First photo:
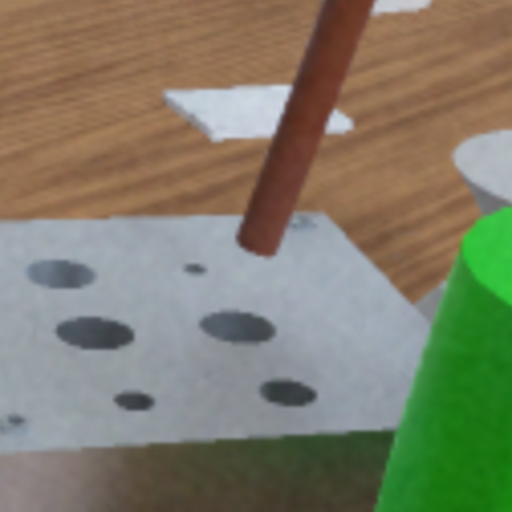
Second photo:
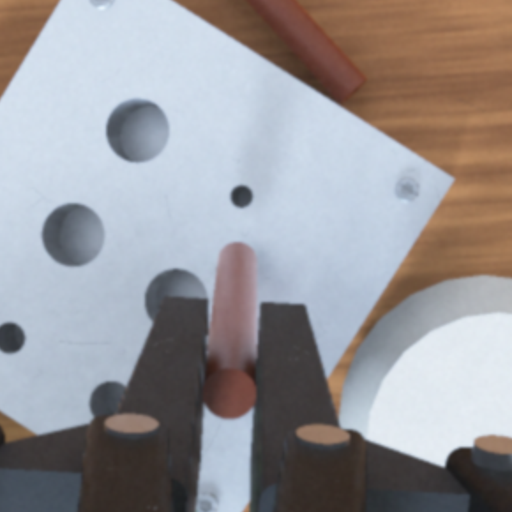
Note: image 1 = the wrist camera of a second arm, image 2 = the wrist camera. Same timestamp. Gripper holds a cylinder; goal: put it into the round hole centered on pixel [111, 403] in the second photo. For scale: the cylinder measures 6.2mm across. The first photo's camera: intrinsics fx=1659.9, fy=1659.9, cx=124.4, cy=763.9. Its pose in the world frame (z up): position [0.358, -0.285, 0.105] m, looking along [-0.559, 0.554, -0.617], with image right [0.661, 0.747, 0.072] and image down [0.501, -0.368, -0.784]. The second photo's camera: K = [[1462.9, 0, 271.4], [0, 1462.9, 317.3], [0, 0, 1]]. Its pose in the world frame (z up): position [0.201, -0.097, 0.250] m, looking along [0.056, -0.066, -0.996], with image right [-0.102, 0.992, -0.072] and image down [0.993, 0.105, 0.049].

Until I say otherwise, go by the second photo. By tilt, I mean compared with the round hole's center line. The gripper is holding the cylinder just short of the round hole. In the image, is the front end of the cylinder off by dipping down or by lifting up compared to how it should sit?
up

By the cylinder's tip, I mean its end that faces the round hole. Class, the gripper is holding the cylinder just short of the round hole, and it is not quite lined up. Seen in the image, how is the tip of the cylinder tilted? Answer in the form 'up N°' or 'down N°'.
up 13.1°

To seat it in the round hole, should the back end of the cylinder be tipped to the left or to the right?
left

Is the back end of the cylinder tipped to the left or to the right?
right

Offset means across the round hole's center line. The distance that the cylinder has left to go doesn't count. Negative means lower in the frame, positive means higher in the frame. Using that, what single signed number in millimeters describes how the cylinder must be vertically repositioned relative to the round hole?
-23.3 mm

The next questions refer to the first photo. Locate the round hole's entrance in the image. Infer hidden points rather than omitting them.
(287, 393)

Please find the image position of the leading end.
(256, 245)

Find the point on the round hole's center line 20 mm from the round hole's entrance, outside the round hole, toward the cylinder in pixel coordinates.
(309, 237)

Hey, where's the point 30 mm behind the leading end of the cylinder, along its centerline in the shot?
(337, 31)

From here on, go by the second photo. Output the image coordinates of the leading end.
(237, 261)

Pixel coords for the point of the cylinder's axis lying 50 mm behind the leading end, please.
(231, 356)

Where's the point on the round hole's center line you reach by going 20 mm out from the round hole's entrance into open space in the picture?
(87, 418)

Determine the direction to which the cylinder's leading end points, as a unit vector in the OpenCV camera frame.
[-0.01, -0.27, 0.96]

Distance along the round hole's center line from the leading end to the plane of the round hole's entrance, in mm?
6.8 mm

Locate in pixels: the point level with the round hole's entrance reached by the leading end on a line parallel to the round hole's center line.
(241, 260)

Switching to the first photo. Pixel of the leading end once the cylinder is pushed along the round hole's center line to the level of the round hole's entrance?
(250, 292)
